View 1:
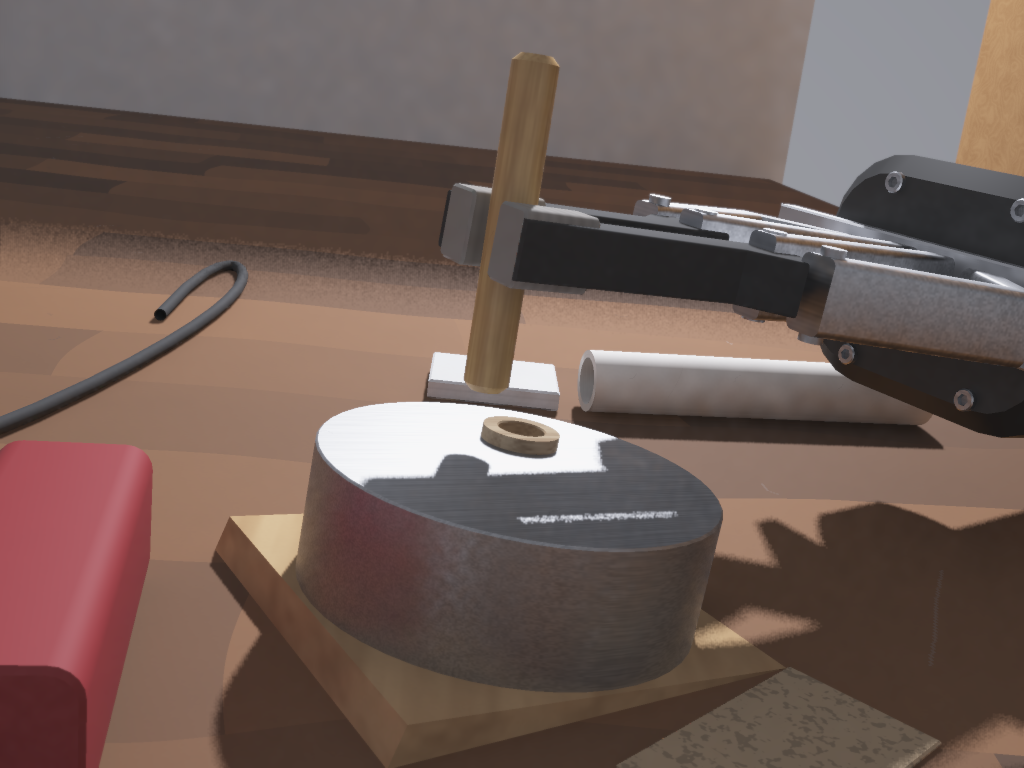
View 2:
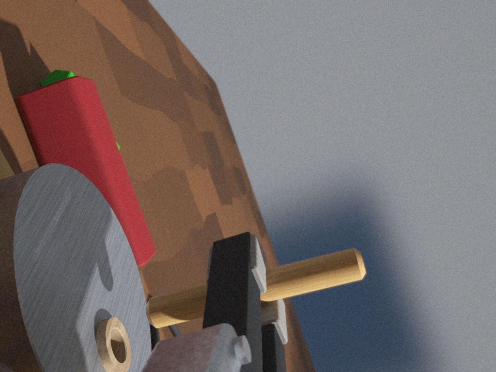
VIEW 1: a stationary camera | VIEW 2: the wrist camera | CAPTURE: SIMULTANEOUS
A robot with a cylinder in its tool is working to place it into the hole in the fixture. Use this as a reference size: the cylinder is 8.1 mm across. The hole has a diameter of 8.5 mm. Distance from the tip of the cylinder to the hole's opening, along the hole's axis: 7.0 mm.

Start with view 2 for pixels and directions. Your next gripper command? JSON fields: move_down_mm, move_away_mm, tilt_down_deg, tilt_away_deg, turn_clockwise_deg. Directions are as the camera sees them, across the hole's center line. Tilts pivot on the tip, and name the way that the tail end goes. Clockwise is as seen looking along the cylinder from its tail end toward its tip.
{"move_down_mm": 5.5, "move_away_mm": -7.5, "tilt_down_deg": -2, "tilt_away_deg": -2, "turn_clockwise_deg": 0}
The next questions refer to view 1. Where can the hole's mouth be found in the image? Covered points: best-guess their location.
(521, 428)
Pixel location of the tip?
(485, 390)
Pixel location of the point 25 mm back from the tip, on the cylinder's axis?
(507, 248)
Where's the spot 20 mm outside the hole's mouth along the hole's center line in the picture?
(543, 321)
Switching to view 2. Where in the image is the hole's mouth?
(118, 344)
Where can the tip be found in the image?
(149, 313)
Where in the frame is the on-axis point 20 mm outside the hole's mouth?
(192, 324)
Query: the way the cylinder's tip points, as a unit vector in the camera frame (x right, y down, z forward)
[-0.96, 0.25, 0.11]
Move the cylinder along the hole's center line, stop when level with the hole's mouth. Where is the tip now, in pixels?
(125, 320)
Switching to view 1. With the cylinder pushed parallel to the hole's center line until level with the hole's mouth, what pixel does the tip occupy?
(477, 428)
